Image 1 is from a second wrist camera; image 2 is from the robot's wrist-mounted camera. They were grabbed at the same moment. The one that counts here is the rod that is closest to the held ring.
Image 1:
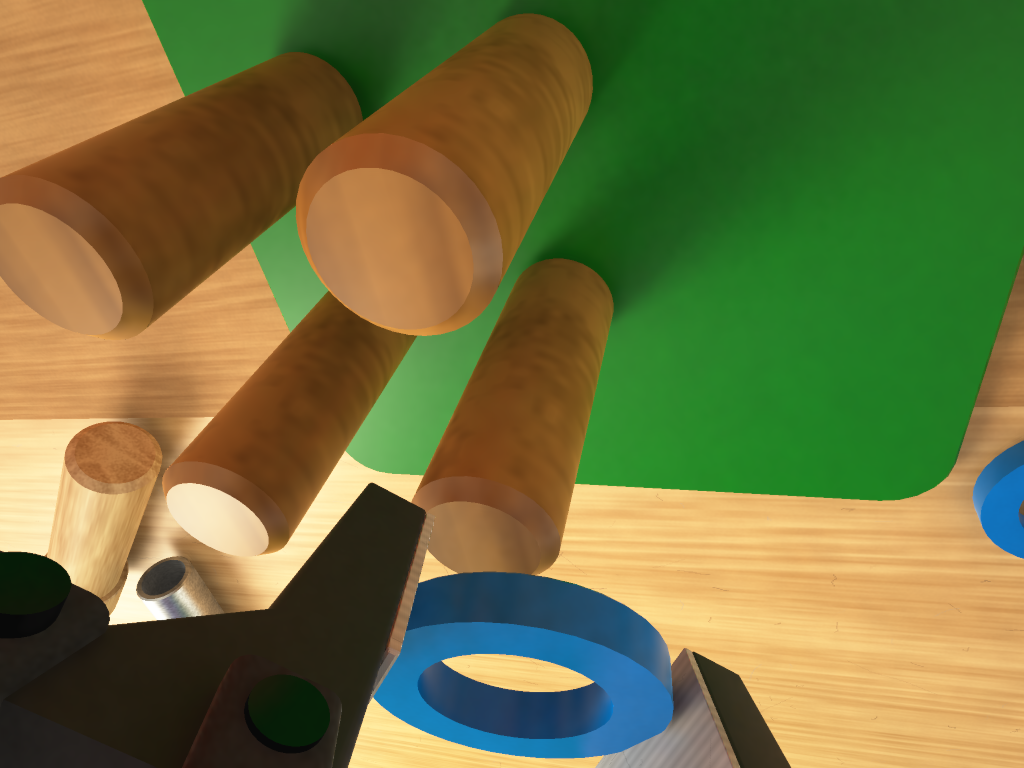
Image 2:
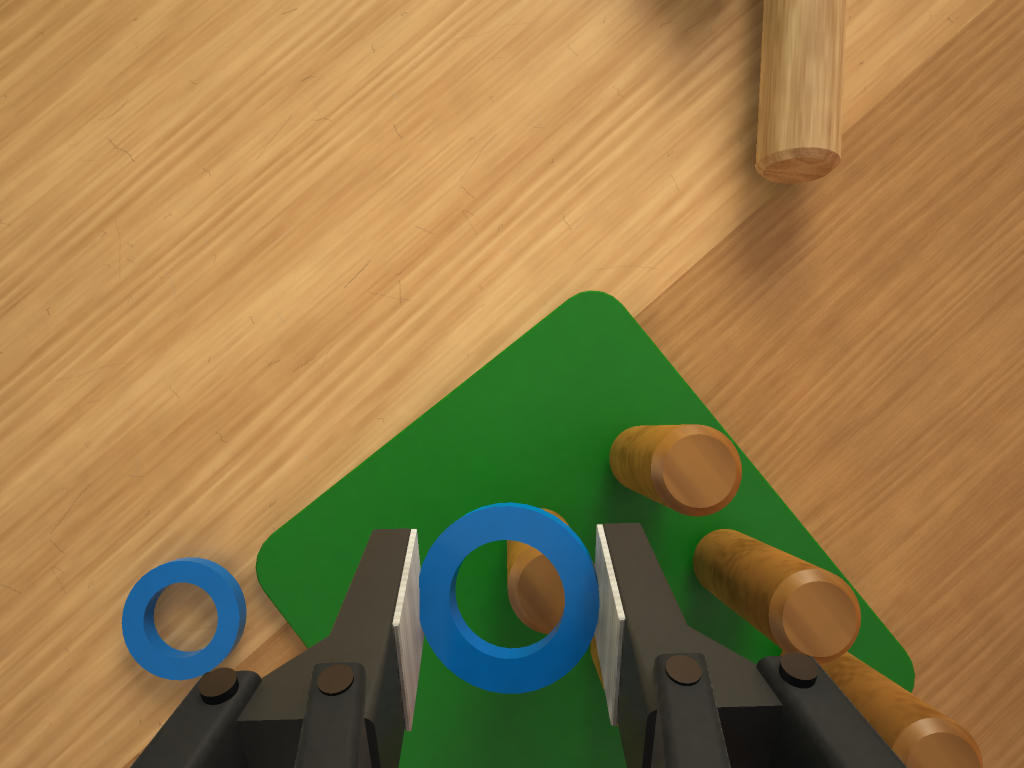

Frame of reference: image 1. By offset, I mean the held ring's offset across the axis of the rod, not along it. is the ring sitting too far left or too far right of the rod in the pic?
too far right

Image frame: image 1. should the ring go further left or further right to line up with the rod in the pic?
further left

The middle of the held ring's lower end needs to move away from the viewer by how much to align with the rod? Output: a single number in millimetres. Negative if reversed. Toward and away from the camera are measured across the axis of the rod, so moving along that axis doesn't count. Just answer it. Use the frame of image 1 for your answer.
-4.7

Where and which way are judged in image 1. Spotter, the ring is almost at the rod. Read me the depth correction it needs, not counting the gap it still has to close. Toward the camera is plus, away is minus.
+4.7 mm

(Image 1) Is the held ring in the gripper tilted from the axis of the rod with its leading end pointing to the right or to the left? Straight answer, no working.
left

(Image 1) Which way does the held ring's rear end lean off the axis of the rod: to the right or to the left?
right

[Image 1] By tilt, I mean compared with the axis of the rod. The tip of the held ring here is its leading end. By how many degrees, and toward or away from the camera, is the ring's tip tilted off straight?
2 degrees, toward the camera.

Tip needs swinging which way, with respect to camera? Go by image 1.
Away from the camera.
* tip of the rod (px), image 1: (479, 544)
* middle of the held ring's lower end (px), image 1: (519, 651)
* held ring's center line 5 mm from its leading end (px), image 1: (514, 696)
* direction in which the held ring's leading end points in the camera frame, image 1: [0.12, -0.67, 0.74]
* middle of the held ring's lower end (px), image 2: (510, 591)
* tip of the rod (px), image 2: (554, 589)
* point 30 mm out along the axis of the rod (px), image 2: (569, 638)
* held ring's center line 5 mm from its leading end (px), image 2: (506, 598)
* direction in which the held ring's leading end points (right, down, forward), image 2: [0.12, 0.06, 0.99]
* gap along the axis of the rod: 8.8 mm
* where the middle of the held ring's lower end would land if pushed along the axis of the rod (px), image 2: (509, 580)
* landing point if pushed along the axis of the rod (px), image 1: (535, 585)

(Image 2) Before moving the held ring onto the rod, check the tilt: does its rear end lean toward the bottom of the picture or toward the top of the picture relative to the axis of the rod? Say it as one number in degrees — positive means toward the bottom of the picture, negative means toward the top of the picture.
1

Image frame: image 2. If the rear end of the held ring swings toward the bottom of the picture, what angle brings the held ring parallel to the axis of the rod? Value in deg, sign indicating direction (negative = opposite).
-1
